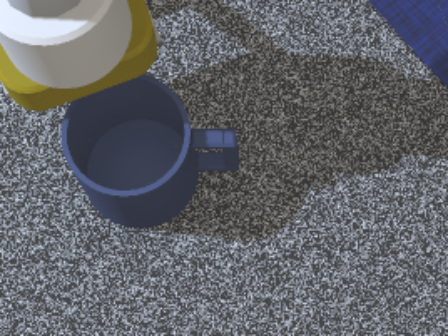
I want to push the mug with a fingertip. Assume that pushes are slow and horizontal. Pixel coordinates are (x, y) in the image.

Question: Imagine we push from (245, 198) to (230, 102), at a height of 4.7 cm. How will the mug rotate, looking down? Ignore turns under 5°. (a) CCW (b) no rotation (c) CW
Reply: a

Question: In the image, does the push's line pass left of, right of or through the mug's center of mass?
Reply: Right of it

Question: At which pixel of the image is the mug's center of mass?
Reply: (144, 156)

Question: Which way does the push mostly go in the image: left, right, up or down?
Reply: up
